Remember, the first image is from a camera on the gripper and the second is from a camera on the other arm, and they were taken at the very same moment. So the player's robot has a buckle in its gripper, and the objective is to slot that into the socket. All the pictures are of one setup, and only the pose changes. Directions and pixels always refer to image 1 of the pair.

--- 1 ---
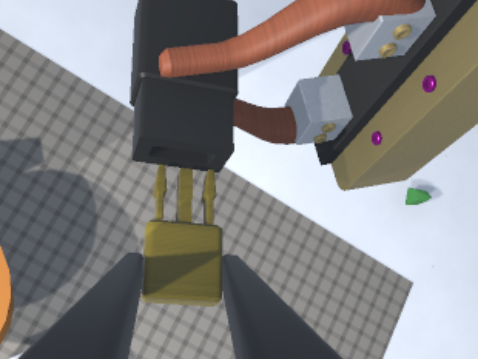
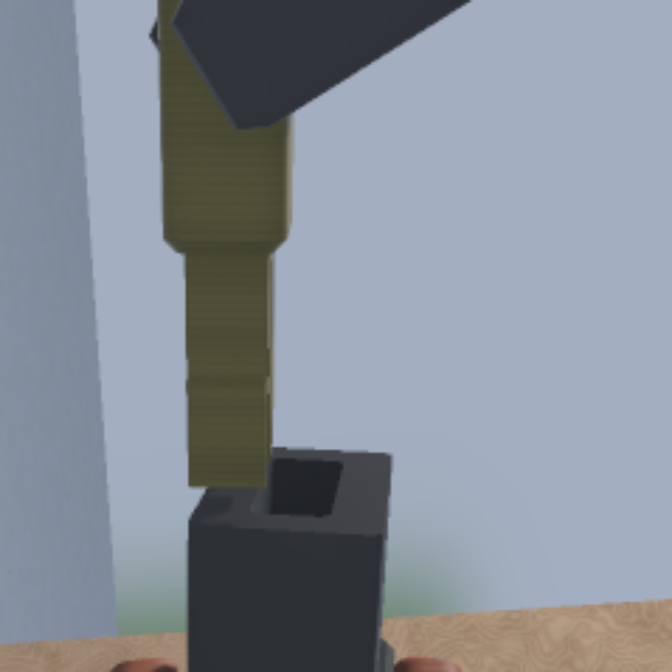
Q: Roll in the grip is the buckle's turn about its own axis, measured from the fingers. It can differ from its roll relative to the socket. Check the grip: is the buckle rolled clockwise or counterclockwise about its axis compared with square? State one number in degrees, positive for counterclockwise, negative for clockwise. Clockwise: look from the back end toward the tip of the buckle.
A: -9.4
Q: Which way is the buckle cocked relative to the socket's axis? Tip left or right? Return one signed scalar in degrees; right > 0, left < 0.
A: 0.4
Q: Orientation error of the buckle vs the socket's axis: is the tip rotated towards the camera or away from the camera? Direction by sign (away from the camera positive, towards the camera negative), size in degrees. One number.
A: -1.3
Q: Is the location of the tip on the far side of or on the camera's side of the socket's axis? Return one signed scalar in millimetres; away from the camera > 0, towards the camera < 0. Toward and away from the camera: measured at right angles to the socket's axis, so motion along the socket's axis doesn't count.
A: 5.9
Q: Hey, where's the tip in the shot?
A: (185, 171)
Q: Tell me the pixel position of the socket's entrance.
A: (182, 155)
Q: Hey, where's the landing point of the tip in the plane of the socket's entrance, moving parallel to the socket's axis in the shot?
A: (185, 165)

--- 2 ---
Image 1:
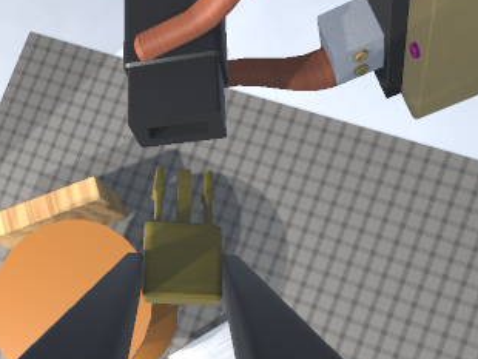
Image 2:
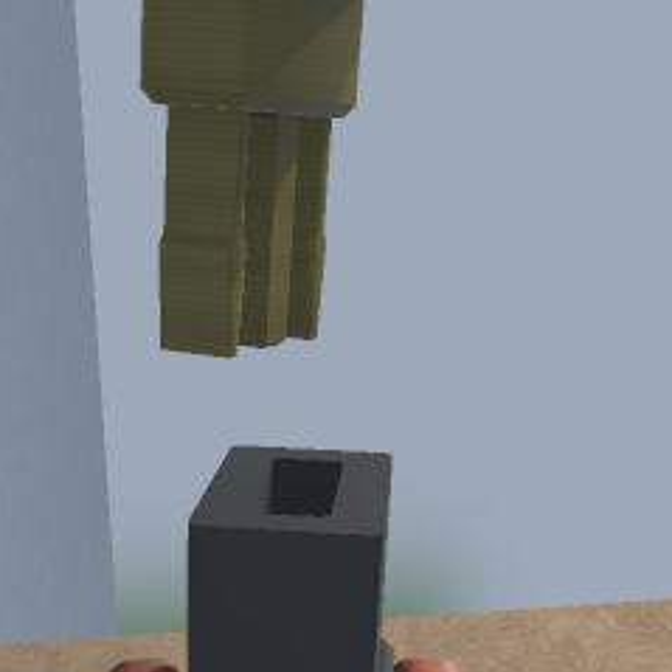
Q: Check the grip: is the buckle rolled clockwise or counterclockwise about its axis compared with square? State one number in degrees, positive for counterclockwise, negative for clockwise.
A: -7.6
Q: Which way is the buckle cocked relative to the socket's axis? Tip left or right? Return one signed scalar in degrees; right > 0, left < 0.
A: 1.9
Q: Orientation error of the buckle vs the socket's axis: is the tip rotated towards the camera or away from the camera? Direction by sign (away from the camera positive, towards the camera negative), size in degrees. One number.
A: 1.1
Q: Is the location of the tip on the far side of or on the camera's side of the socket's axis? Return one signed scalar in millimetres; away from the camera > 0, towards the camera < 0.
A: 5.1
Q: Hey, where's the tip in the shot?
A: (183, 173)
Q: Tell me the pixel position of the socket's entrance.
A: (178, 130)
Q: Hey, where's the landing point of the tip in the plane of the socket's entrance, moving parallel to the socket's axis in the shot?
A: (182, 138)

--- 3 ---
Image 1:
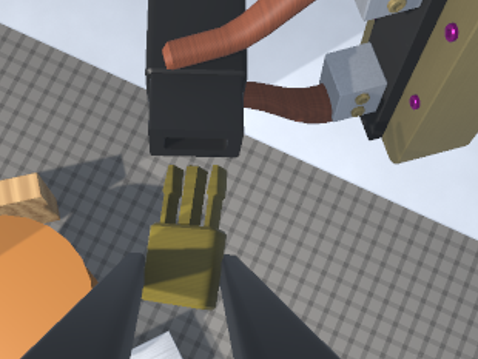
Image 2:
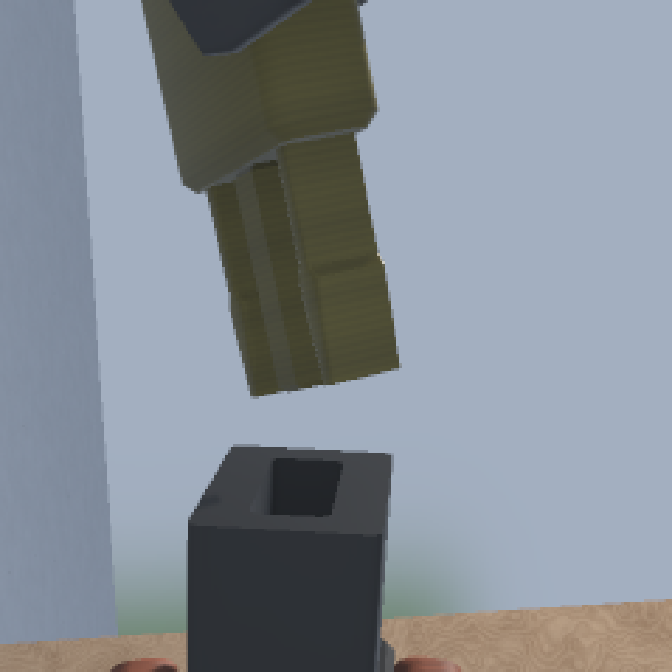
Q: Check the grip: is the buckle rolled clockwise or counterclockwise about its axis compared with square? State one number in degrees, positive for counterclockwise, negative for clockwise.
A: 31.4
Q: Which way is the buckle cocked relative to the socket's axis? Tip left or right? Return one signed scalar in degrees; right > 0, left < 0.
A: 8.2
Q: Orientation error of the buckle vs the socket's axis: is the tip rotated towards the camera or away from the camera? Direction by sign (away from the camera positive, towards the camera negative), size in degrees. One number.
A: -15.0
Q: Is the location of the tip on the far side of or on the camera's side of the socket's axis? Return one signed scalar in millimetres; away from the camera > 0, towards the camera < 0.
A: -1.6
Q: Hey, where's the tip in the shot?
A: (197, 167)
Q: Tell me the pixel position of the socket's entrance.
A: (195, 144)
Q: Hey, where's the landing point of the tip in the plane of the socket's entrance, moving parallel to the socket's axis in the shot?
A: (197, 141)

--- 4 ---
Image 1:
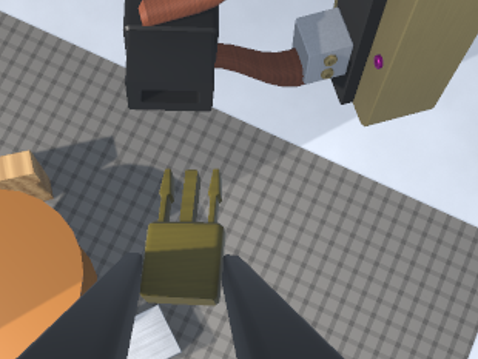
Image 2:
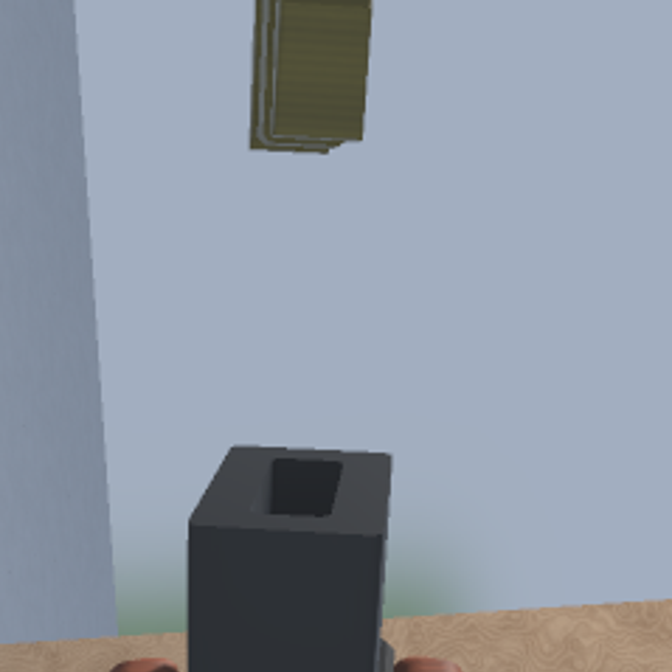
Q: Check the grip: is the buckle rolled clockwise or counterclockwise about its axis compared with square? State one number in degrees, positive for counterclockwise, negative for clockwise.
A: 12.5
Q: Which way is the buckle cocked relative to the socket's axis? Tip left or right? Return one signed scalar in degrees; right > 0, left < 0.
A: 5.4
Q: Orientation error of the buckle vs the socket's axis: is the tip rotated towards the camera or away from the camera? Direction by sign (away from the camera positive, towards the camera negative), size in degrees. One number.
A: 0.4
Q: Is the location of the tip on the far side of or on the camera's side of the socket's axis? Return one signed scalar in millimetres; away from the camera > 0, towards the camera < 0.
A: 0.2
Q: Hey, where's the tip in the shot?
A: (193, 173)
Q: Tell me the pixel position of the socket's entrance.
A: (170, 96)
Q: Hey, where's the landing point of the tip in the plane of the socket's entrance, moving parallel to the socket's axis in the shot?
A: (194, 97)

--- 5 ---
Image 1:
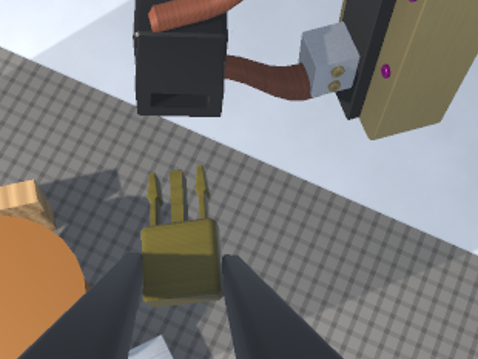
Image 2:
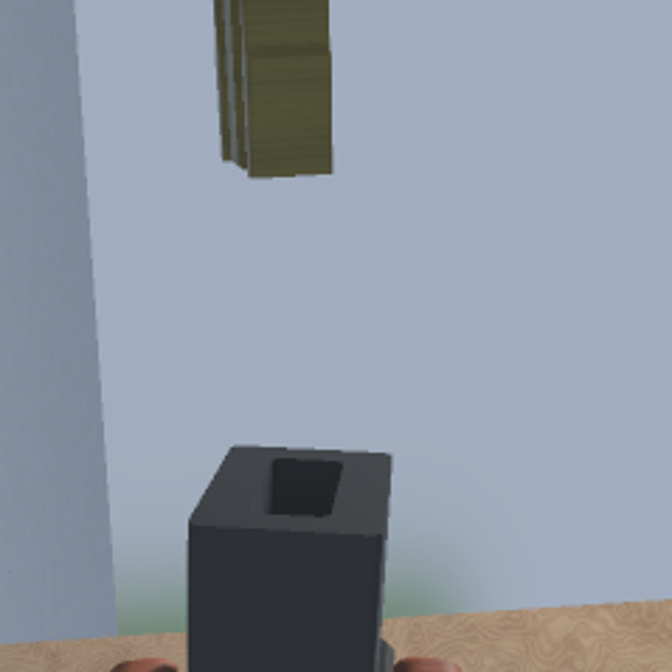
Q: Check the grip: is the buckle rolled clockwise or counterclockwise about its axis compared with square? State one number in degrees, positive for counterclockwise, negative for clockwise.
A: 15.3
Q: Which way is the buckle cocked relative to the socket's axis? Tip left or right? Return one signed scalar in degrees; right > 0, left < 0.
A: -3.0
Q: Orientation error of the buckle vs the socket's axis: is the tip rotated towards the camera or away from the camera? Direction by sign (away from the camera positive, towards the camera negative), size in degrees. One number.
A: -3.8
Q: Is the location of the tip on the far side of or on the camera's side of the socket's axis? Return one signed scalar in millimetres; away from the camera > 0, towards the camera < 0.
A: 3.0
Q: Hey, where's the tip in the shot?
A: (178, 173)
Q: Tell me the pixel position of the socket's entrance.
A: (179, 101)
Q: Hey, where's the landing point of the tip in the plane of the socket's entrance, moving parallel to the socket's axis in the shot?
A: (179, 107)
